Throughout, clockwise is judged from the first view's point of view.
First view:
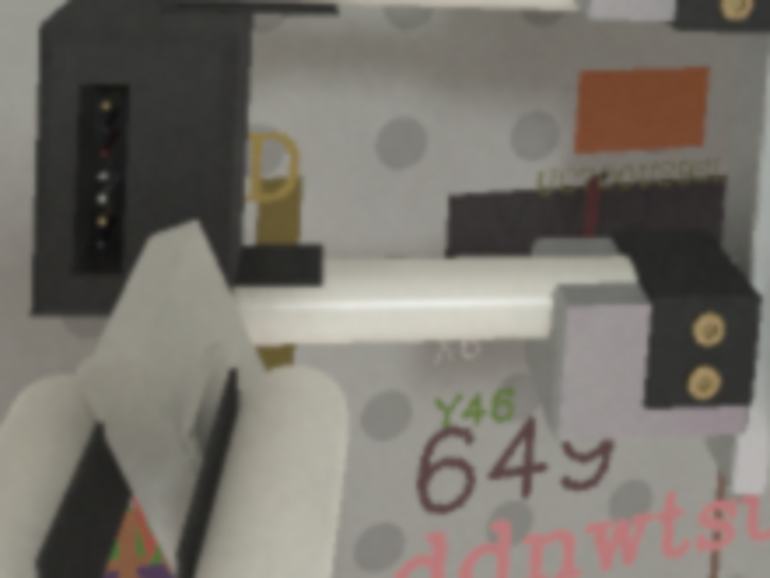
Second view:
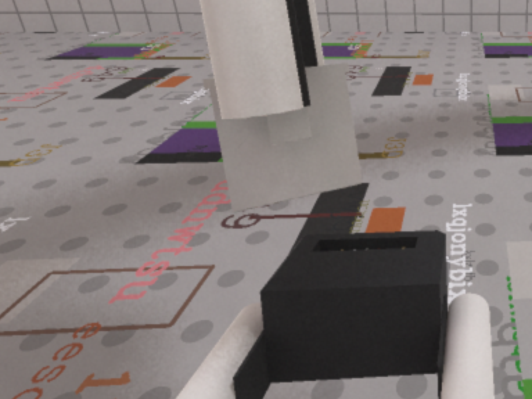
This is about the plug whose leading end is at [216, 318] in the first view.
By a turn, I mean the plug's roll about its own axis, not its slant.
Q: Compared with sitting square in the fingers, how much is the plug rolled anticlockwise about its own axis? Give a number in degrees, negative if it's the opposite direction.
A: +19
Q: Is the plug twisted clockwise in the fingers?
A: no
